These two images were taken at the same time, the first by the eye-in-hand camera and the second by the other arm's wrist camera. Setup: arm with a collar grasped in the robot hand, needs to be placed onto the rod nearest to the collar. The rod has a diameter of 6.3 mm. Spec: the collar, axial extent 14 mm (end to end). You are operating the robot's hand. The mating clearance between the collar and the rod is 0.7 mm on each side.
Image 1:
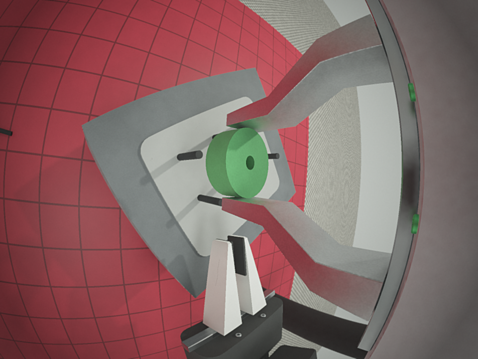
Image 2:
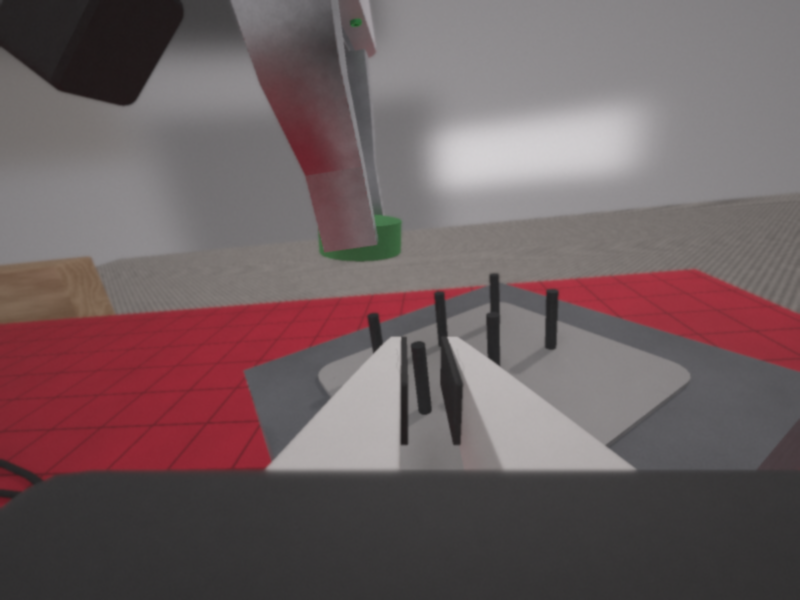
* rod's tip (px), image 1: (199, 154)
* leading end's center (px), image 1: (229, 163)
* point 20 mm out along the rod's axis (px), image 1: (215, 152)
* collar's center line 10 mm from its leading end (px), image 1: (243, 163)
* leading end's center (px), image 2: (360, 251)
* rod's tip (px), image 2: (372, 314)
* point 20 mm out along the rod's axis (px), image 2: (367, 278)
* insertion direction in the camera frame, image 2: [0.11, 0.93, 0.35]
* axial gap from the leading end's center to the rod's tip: 35.2 mm
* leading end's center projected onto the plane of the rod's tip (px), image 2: (371, 320)
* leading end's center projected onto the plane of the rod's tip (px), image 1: (198, 164)
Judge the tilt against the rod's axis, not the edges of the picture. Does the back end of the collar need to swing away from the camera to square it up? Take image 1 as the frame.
No
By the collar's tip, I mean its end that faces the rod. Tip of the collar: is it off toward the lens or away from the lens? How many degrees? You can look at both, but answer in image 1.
Toward the lens, 7.8°
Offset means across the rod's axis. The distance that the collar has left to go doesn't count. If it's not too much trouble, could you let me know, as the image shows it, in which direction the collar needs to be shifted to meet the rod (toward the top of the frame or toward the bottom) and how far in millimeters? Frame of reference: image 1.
Toward the top of the frame, 7.2 mm
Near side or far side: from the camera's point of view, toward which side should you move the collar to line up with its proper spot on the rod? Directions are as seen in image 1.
Far side
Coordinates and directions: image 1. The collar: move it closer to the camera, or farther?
Farther
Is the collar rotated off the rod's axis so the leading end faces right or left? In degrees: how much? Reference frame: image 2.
left, 7.8 degrees
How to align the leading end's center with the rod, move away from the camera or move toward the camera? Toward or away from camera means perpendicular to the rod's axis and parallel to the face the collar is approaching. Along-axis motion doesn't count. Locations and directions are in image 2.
away
